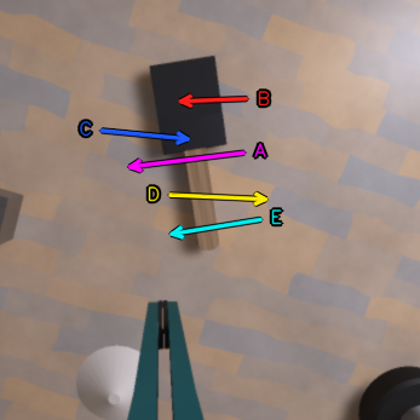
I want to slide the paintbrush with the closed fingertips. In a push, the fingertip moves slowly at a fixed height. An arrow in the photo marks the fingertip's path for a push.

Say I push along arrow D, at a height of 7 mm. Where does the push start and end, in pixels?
From (170, 194) to (265, 199)

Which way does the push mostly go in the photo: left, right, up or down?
right

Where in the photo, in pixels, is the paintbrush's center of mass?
(193, 140)

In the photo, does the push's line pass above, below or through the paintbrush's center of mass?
Below it

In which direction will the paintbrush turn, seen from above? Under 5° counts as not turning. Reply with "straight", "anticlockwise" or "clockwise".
anticlockwise
